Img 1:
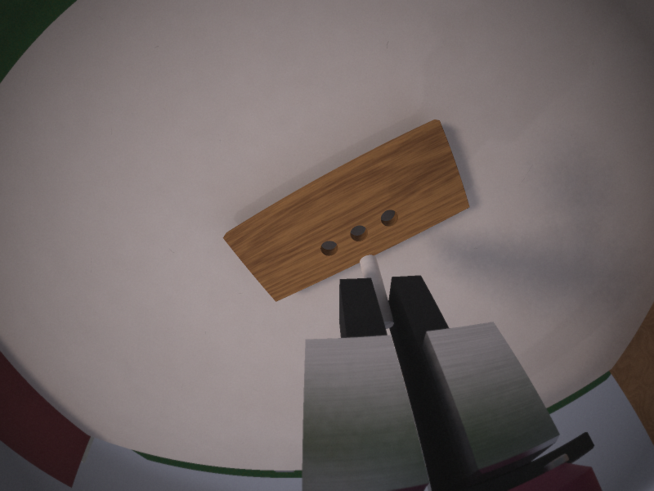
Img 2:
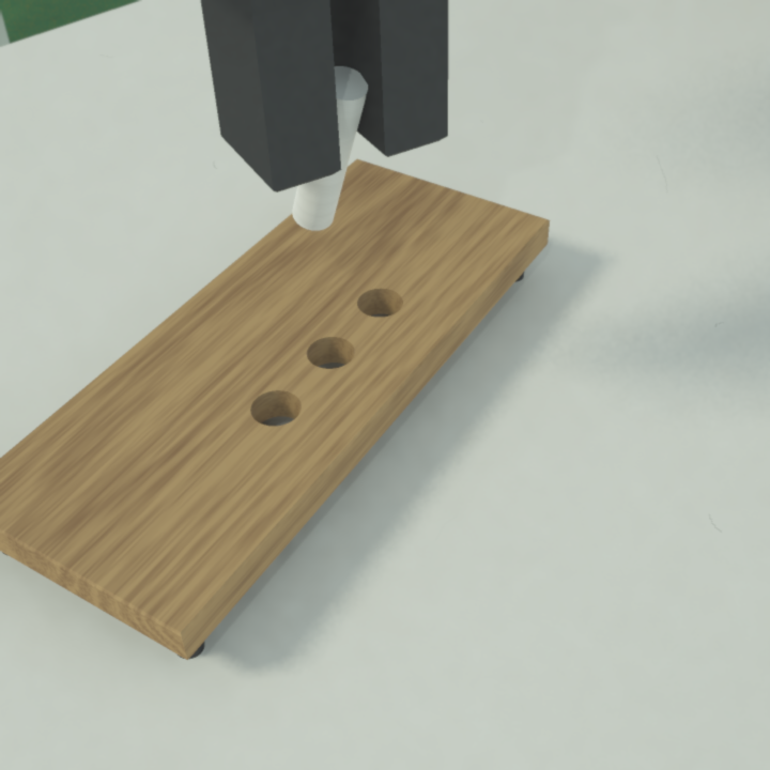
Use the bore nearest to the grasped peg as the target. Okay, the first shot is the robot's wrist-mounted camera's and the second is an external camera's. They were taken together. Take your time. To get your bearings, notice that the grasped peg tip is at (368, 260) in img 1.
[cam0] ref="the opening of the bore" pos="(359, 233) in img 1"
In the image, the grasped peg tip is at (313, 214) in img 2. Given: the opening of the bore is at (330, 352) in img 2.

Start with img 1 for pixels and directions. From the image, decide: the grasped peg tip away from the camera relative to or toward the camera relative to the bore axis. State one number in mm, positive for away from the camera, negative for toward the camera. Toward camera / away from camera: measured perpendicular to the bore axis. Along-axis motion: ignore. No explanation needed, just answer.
-2.6
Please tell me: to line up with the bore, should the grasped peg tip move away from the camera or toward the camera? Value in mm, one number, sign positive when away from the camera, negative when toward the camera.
2.6
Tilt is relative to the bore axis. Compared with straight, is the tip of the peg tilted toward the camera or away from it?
The tip is tilted 20° toward the camera.
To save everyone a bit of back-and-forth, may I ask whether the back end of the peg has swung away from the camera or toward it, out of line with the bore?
Away
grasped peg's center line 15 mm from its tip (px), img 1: (375, 289)
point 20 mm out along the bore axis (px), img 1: (364, 252)
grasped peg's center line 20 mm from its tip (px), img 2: (332, 134)
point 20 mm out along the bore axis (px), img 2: (324, 270)
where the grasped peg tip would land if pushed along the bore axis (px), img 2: (323, 345)
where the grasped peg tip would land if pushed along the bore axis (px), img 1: (358, 229)
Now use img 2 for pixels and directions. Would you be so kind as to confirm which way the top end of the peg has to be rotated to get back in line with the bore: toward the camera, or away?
Away
